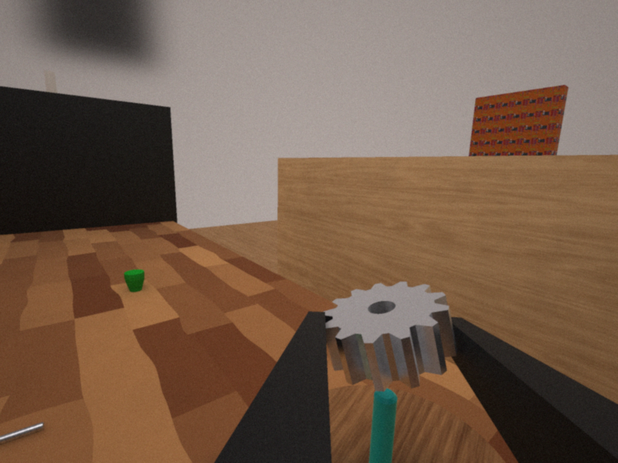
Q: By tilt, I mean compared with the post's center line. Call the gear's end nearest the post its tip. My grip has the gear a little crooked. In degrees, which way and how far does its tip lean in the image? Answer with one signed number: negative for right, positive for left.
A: -15°
